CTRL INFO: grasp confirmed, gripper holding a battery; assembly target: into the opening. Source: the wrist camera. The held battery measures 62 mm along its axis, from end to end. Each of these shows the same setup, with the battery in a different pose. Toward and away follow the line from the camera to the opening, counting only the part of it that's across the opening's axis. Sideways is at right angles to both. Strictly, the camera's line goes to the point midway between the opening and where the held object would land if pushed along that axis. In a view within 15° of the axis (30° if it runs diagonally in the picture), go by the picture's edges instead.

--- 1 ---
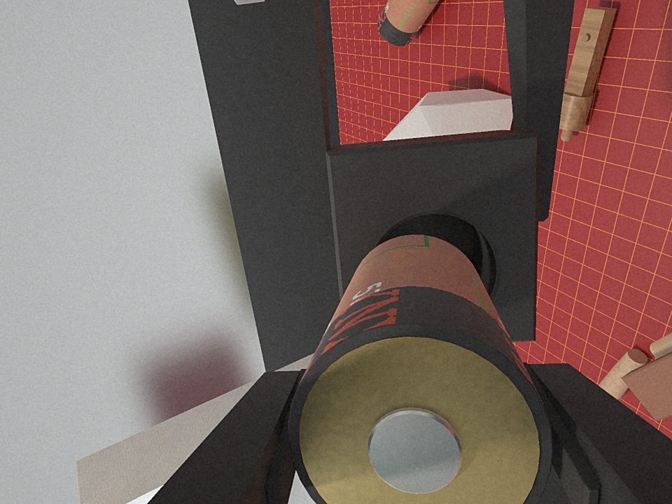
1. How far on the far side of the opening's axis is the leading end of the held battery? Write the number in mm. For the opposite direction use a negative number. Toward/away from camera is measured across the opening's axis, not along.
0.9

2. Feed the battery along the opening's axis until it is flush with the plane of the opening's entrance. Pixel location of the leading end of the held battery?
(412, 283)

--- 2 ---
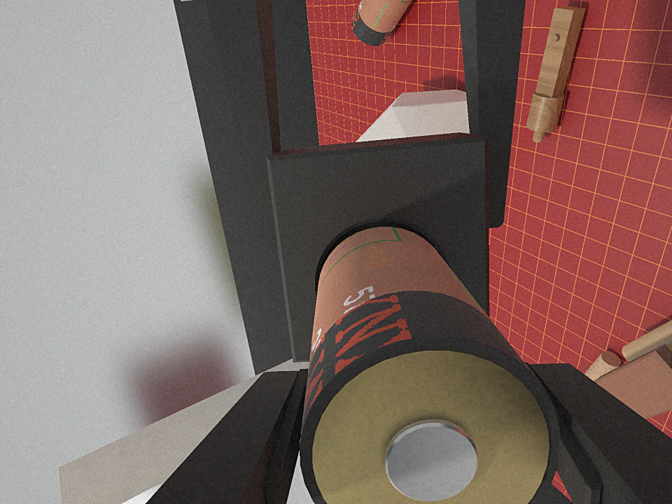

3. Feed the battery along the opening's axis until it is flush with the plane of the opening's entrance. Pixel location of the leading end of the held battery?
(382, 285)

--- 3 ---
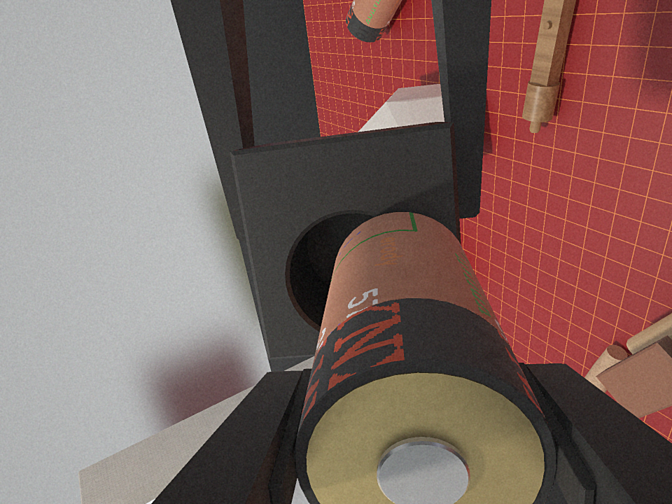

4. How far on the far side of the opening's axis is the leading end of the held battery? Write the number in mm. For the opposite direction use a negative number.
-1.7

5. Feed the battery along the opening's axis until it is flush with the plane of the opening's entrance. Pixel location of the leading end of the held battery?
(399, 273)

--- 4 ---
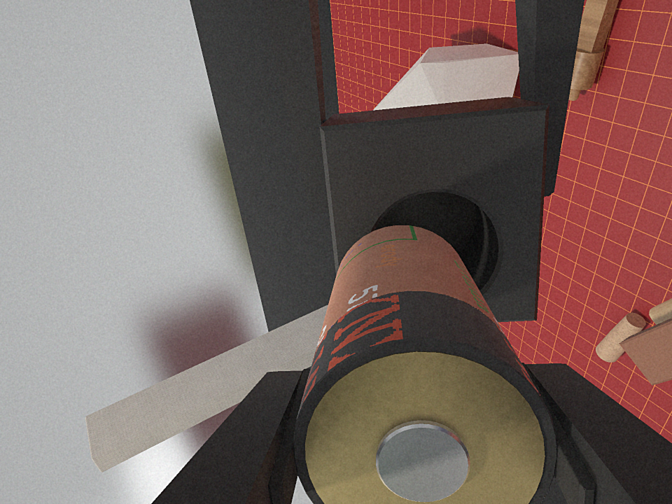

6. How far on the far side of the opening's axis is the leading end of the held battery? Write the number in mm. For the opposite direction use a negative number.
3.8

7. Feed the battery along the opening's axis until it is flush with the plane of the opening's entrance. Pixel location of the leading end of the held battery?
(399, 274)

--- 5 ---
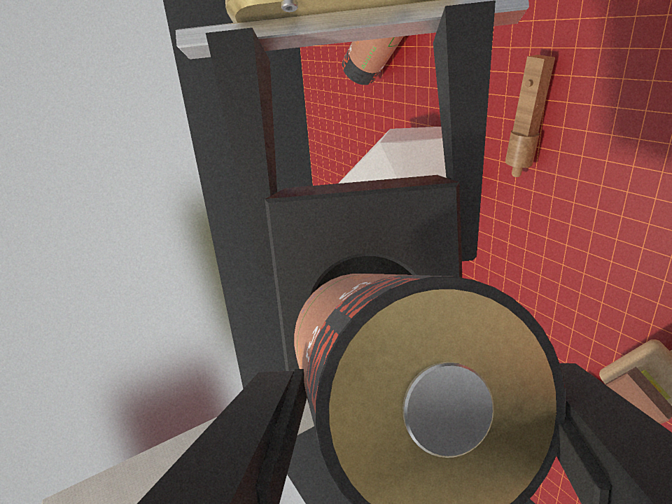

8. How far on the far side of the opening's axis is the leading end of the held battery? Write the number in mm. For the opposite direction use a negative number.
0.6

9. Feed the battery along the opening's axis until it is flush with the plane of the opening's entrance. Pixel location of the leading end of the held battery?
(358, 314)

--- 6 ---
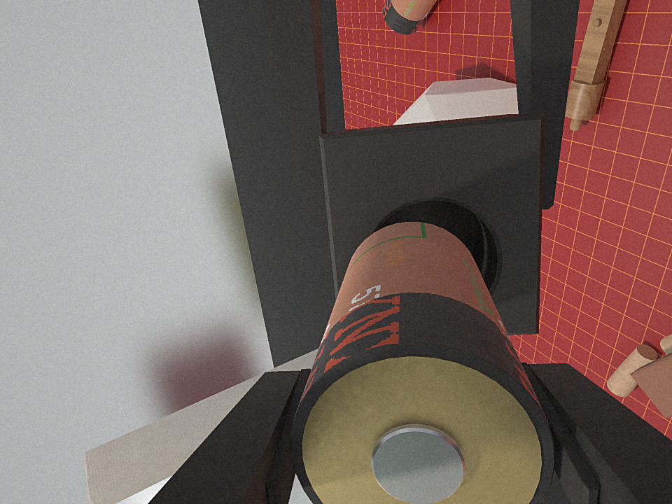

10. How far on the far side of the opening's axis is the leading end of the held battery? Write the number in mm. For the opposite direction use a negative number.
2.0

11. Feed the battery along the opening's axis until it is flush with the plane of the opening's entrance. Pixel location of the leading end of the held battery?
(410, 276)

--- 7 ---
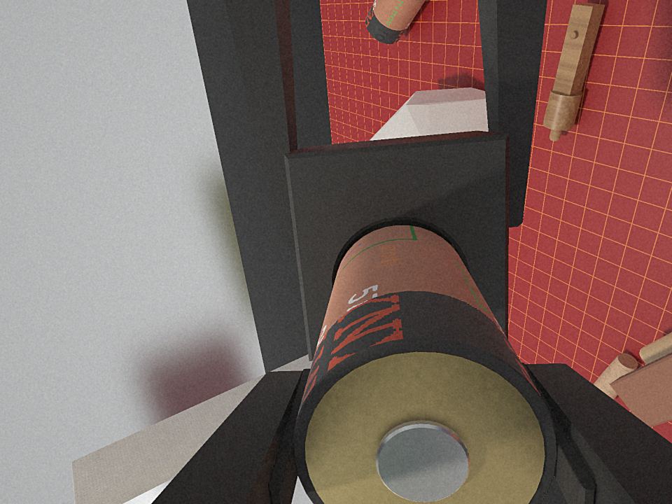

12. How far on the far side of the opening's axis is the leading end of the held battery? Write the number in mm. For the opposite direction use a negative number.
0.0

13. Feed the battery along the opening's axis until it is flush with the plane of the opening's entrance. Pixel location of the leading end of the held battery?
(400, 284)

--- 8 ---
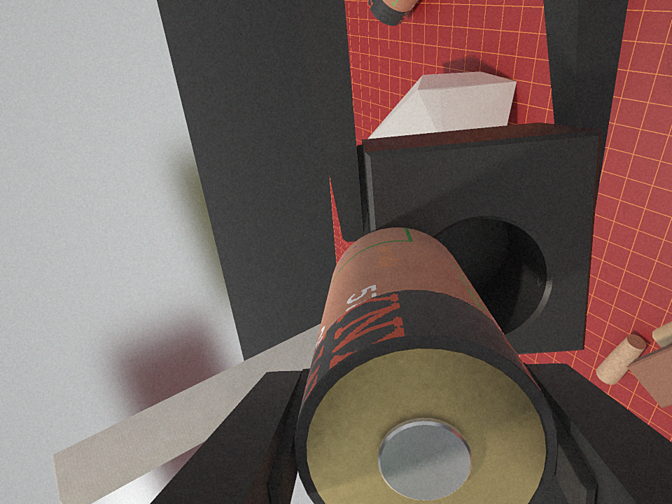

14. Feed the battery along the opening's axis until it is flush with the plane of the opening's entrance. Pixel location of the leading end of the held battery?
(395, 289)
